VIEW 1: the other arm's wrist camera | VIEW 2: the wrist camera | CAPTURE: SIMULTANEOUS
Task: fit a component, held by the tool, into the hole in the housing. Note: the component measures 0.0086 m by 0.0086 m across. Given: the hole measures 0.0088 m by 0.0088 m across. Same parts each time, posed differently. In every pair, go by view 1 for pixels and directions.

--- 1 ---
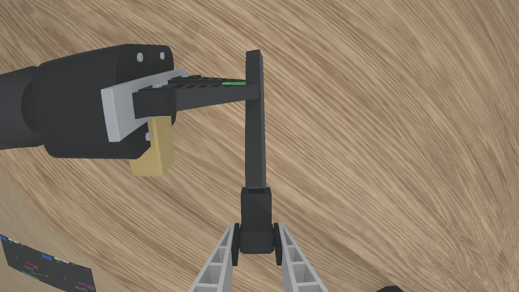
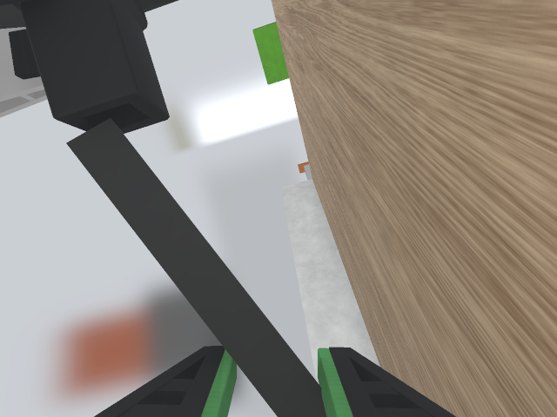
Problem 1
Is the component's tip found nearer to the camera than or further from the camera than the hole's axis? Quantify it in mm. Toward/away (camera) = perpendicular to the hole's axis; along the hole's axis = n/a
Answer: 5.1 mm nearer

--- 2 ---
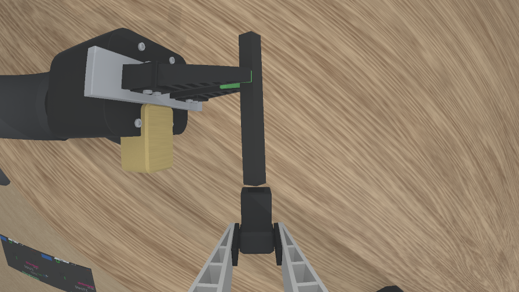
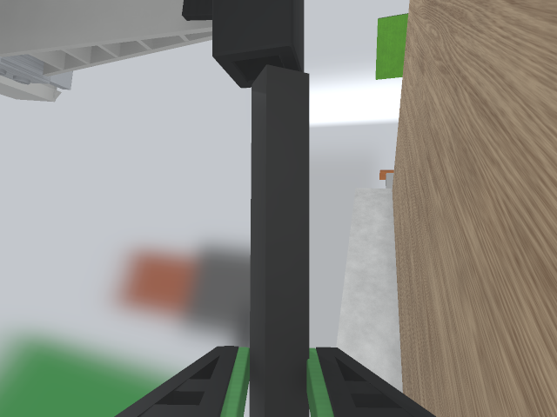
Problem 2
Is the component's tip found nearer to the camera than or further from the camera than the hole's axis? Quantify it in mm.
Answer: 3.7 mm further

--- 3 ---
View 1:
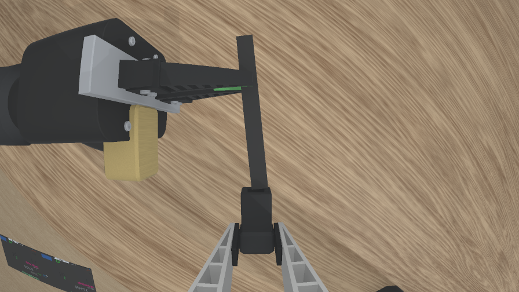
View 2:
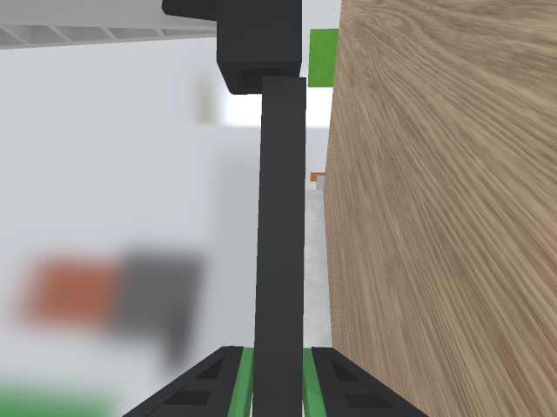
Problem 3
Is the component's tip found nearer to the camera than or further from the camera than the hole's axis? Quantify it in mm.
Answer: 4.6 mm further

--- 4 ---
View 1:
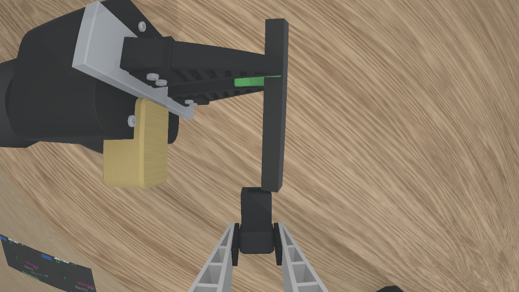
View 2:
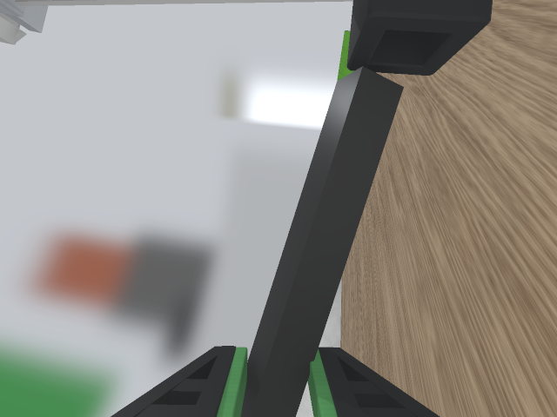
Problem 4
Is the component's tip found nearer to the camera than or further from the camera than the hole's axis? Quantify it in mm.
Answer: 3.0 mm nearer
